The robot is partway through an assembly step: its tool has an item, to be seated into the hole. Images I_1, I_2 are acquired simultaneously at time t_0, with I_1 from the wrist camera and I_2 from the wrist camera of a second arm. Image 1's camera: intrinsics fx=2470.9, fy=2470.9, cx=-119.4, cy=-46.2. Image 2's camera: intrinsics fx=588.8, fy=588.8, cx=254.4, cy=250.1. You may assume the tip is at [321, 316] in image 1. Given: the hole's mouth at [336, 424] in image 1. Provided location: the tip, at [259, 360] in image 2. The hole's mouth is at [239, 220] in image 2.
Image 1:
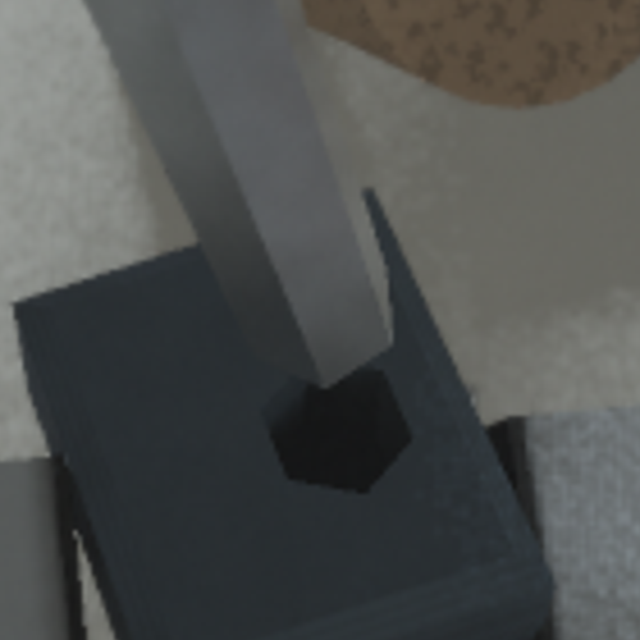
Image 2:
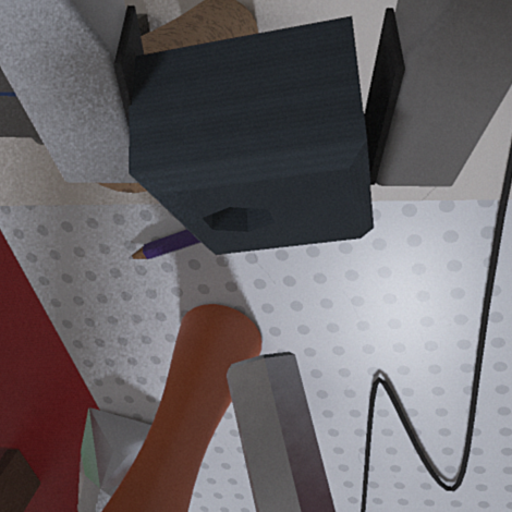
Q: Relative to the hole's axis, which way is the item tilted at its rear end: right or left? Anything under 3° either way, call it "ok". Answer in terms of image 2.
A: right
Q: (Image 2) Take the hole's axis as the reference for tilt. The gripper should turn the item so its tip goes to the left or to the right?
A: So the tip goes to the right.
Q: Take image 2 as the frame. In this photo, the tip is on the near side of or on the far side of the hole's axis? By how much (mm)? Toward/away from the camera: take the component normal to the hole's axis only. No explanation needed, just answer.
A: near side, 0.4 mm
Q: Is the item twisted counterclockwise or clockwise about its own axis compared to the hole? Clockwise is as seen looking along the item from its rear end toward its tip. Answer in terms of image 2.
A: clockwise
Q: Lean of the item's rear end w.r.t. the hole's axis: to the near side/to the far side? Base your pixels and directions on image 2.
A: near side
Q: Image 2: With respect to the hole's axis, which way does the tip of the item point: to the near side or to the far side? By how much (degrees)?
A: far side, 2°
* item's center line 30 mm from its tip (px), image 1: [225, 75]
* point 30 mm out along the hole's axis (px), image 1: [358, 196]
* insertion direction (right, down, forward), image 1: [0.12, 0.54, 0.83]
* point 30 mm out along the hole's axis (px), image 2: [251, 488]
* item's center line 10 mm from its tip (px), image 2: [280, 453]
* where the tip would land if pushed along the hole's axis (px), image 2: [251, 218]
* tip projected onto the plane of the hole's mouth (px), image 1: [312, 433]
